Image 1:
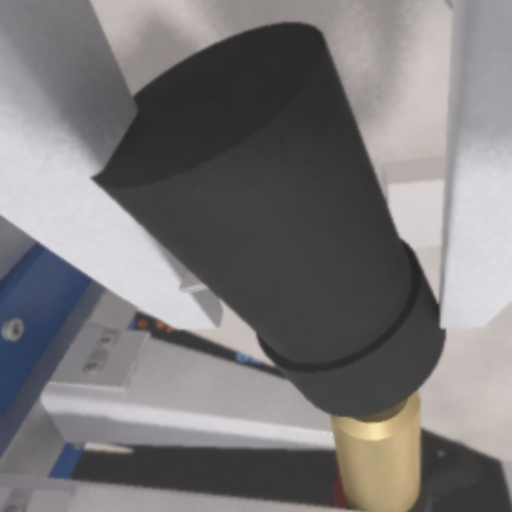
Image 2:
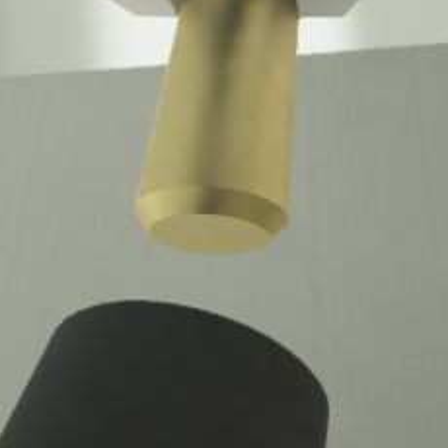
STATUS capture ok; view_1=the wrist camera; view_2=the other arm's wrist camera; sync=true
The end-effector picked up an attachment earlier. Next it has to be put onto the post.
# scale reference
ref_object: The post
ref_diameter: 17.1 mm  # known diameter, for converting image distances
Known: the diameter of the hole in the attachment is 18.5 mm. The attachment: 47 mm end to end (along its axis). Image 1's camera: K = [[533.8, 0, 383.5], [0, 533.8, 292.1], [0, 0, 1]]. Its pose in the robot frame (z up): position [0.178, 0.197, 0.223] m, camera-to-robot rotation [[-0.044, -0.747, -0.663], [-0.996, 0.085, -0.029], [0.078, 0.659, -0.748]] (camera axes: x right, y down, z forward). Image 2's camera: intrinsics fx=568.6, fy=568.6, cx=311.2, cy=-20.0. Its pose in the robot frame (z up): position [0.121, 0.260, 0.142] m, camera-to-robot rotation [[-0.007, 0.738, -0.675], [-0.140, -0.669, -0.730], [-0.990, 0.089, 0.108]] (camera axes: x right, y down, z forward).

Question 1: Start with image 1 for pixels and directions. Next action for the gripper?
Tilt the attachment's tail end 18.2° right and 4.6° away from the camera, pivoting on its leading end. Then push it straight on.
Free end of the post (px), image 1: x=373, y=392
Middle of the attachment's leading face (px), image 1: x=368, y=344
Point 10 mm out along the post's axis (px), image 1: x=369, y=356
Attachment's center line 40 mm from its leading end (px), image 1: x=238, y=149
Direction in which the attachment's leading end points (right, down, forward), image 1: [0.34, 0.62, 0.71]
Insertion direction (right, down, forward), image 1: [0.04, 0.74, 0.68]
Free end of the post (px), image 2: x=209, y=236
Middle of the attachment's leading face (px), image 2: x=188, y=383
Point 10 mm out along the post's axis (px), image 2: x=194, y=343
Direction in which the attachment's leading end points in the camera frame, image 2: [0.14, -0.50, 0.86]
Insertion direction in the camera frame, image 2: [0.02, -0.74, 0.67]
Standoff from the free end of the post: 0.0132 m
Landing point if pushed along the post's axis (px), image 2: x=209, y=236
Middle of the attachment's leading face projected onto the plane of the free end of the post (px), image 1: x=373, y=392
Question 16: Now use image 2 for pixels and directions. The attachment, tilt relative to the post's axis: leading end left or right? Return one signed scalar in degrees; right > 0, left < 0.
10.0
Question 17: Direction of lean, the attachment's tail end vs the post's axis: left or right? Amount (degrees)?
Left, 10.0°
